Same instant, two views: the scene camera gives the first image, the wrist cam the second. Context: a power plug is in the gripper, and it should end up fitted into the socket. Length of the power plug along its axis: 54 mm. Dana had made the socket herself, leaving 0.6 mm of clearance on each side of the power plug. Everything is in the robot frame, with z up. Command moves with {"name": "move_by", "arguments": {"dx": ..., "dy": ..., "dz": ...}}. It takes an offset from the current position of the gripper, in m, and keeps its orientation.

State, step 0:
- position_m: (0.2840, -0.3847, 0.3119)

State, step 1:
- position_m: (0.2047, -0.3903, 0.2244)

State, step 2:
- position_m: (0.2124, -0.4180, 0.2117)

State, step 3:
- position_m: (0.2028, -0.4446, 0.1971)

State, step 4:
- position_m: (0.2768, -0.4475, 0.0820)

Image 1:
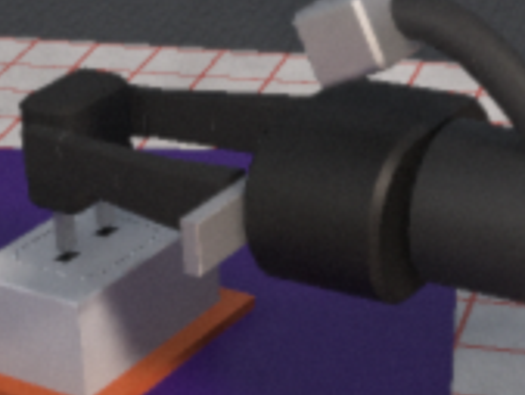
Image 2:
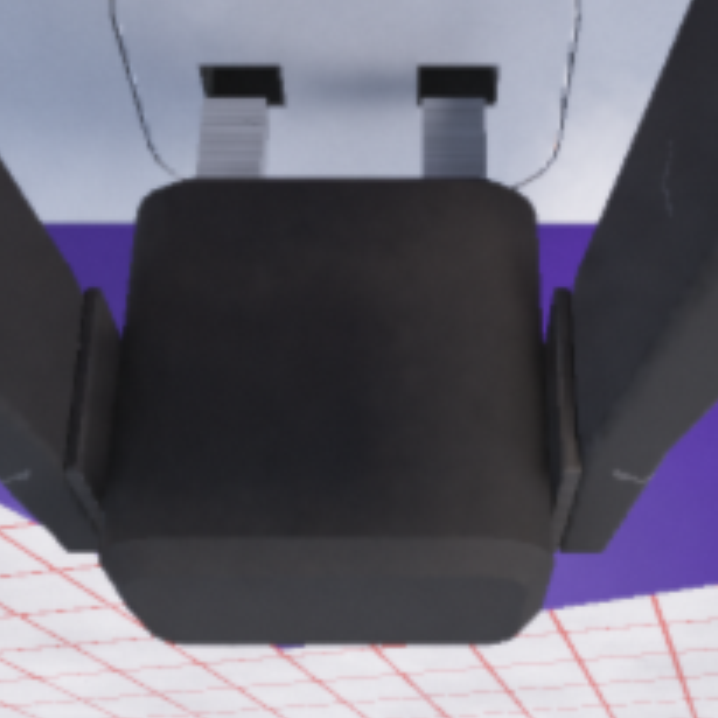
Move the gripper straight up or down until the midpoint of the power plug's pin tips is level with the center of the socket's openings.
{"name": "move_by", "arguments": {"dx": 0.0000, "dy": 0.0000, "dz": -0.0027}}
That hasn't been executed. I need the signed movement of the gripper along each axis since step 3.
(0.0740, -0.0029, -0.1151)
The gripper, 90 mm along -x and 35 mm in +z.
{"name": "move_by", "arguments": {"dx": -0.0900, "dy": 0.0000, "dz": 0.0350}}
